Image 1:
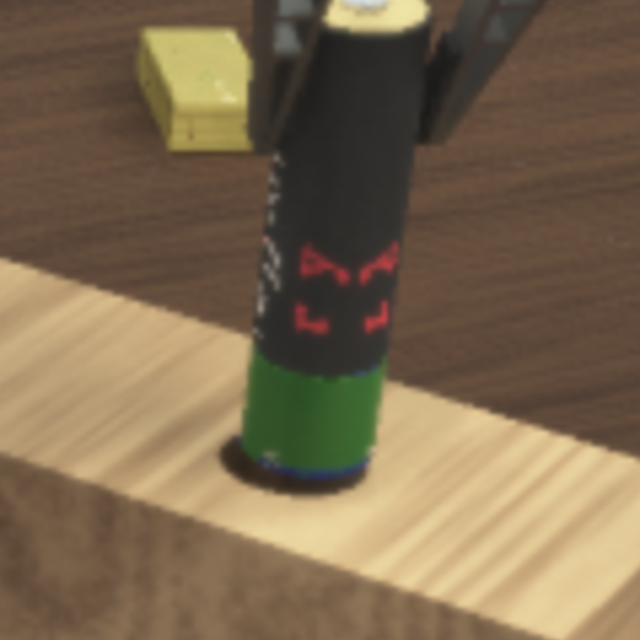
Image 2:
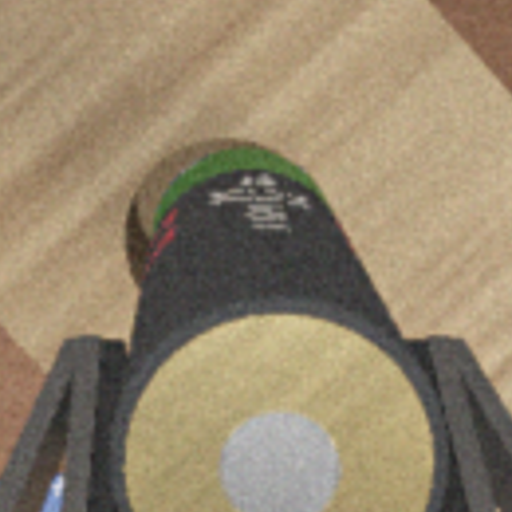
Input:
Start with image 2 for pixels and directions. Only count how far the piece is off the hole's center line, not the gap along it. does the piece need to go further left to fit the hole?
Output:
yes

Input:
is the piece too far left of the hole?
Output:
no

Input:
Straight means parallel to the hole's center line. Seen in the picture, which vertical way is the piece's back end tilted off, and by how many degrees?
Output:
Down, 2°

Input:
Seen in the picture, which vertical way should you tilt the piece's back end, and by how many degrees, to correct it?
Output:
Up, 2°
